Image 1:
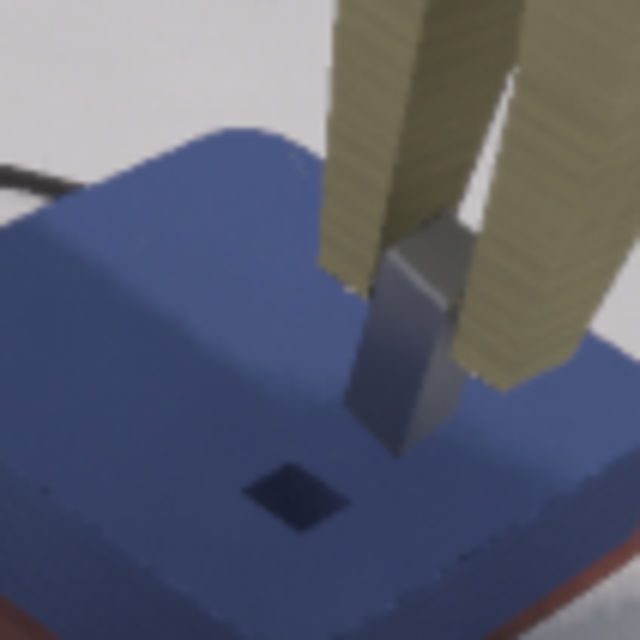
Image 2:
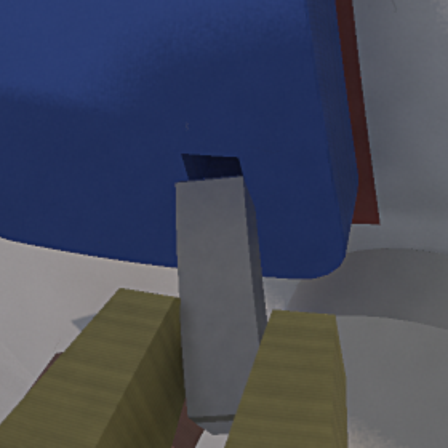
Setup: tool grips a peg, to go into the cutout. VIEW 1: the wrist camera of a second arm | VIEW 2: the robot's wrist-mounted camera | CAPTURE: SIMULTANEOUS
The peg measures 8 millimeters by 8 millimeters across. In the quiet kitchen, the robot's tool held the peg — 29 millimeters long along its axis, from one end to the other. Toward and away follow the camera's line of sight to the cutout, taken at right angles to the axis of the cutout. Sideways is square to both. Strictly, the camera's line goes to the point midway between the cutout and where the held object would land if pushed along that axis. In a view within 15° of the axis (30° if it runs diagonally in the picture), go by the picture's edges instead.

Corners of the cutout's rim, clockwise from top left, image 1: (238, 490), (292, 460), (353, 503), (300, 534)
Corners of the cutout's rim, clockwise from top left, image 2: (180, 153), (238, 157), (250, 203), (194, 198)
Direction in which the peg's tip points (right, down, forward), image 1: [-0.13, 0.40, 0.91]
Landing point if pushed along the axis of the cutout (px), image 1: (375, 494)
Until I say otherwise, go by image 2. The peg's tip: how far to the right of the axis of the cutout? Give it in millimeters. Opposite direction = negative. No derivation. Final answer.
0.7
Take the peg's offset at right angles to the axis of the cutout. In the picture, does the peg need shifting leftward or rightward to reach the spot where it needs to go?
It needs shifting leftward.
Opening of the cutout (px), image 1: (296, 497)
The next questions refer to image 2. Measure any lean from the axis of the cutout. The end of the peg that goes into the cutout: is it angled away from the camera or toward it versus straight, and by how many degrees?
Toward the camera, 12°
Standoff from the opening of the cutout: 10.5 mm
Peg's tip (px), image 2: (216, 192)
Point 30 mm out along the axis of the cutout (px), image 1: (358, 247)
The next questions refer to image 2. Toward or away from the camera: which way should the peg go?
Away from the camera
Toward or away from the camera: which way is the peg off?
Toward the camera
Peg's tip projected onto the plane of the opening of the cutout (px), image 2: (238, 140)
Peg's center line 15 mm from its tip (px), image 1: (422, 334)
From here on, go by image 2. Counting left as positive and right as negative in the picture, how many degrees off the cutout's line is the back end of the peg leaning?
-21°
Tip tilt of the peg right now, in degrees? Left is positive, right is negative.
+21°
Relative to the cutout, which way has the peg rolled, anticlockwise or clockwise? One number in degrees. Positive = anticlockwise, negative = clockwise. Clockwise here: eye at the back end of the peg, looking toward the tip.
-2
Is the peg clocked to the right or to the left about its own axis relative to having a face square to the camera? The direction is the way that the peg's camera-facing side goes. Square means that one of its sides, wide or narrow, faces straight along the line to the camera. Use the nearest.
Left
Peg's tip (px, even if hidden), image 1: (397, 412)
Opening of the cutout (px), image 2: (215, 178)
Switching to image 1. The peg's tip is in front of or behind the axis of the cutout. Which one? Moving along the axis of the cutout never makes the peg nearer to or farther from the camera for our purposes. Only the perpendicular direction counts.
Behind
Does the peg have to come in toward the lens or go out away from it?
in
